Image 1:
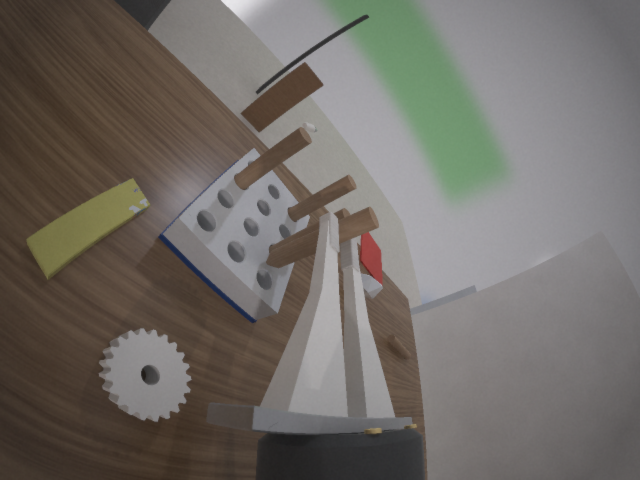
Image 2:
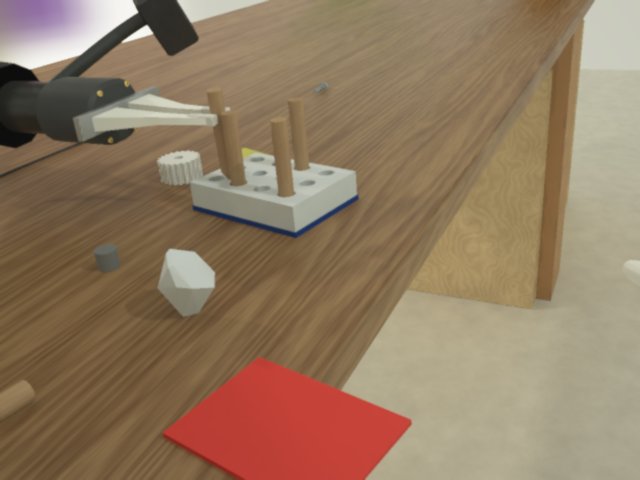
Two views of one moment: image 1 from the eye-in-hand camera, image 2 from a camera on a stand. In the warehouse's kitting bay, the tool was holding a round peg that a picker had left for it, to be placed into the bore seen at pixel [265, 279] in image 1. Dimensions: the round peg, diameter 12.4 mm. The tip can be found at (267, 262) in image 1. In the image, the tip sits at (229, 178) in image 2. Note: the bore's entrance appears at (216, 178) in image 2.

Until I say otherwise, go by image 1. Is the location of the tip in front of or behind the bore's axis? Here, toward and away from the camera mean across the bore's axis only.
behind
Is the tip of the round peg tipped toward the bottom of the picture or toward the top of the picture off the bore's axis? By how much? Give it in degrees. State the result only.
up, 2 deg
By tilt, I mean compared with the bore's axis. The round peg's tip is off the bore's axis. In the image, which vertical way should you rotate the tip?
Down
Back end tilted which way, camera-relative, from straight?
Away from the camera.
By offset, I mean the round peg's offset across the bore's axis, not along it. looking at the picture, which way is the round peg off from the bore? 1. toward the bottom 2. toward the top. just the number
2
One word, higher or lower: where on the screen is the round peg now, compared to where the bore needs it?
higher
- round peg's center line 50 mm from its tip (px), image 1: (333, 234)
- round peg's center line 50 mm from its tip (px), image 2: (219, 121)
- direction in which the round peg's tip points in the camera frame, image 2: [0.10, 0.87, 0.48]
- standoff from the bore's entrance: 0.2 mm
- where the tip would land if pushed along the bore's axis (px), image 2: (230, 179)
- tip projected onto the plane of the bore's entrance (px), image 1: (267, 262)
